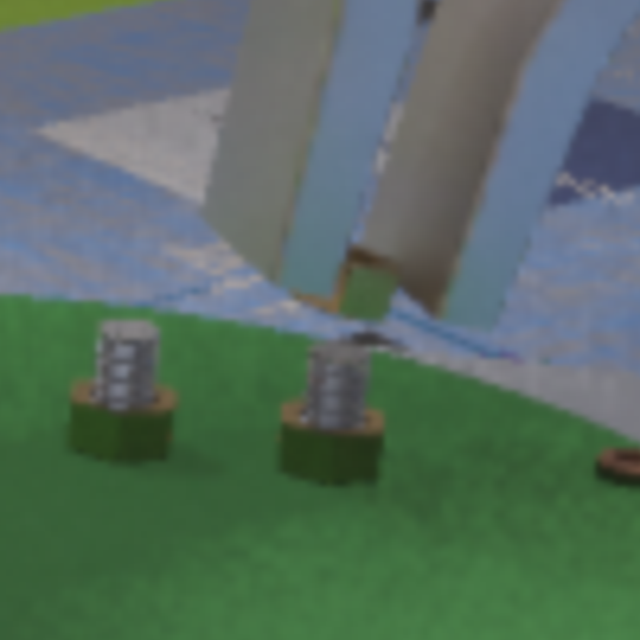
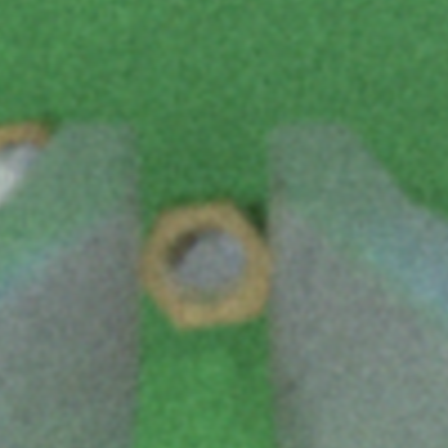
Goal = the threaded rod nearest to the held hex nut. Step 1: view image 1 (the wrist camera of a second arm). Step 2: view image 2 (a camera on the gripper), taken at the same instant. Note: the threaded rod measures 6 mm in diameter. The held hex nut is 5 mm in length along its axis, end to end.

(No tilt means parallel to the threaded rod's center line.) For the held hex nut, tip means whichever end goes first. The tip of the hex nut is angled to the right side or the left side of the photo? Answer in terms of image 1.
It is angled to the left side.

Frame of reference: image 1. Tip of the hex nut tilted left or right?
Left

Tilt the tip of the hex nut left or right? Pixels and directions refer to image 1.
Right

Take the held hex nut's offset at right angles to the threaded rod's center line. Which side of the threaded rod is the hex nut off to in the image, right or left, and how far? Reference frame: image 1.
Left, 1.0 mm

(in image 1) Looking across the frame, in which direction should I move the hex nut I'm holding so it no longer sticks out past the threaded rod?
To the right.

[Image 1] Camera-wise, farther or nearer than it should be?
Farther
